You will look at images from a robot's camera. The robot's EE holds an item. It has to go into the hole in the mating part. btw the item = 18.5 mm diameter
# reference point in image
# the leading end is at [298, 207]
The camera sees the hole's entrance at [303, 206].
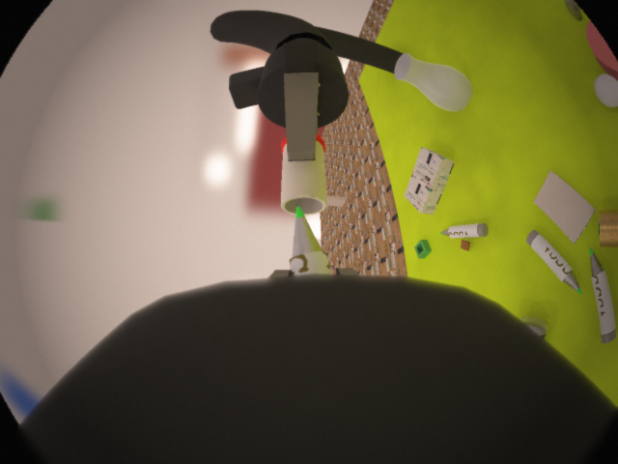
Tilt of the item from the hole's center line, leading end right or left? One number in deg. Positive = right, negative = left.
-10
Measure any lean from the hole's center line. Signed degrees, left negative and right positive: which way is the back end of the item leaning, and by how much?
+10°
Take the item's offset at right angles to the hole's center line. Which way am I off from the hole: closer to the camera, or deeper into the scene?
Closer to the camera.
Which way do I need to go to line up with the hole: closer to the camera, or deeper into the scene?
Deeper into the scene.
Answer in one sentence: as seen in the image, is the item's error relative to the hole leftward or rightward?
Its error is leftward.
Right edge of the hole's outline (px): [323, 206]
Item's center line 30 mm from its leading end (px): [309, 263]
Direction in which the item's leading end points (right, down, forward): [-0.20, -0.93, 0.31]
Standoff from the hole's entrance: 9.0 mm
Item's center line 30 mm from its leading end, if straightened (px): [298, 264]
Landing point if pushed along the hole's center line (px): [298, 192]
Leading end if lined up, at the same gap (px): [304, 220]
